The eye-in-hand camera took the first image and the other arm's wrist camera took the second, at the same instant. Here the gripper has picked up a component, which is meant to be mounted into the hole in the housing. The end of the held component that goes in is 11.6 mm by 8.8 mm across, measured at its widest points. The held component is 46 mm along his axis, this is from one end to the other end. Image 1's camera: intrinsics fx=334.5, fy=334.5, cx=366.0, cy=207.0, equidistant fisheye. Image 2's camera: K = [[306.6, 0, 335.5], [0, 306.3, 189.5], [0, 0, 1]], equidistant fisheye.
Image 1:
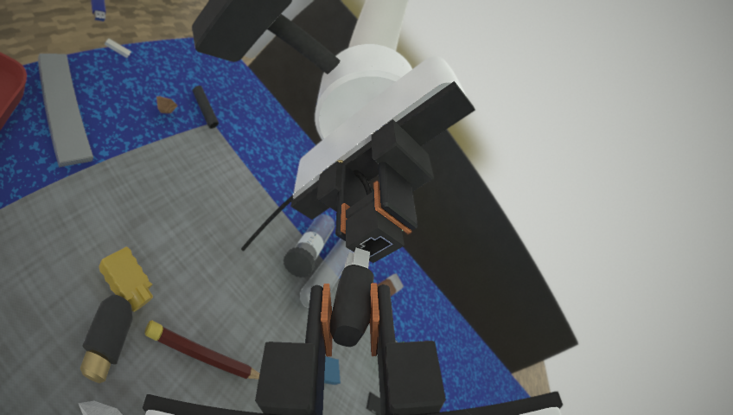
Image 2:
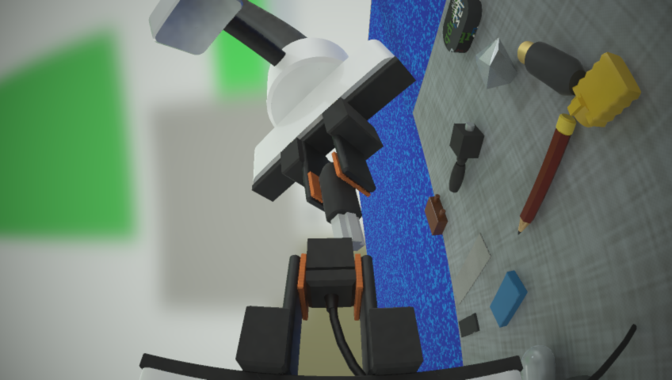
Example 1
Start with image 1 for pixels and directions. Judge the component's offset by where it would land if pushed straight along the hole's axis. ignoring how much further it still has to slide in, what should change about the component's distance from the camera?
make it closer
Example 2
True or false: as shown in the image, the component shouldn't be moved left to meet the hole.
True
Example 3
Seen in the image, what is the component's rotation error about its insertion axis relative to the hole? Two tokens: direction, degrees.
anticlockwise 30
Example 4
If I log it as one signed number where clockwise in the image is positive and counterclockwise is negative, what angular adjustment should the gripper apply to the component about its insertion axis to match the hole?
30°
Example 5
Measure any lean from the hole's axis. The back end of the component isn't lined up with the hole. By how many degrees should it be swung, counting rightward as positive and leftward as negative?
+6°
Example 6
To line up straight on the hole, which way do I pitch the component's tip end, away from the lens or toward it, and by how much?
Toward the lens, 20°
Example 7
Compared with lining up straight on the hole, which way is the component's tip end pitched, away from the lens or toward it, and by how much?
Away from the lens, 20°
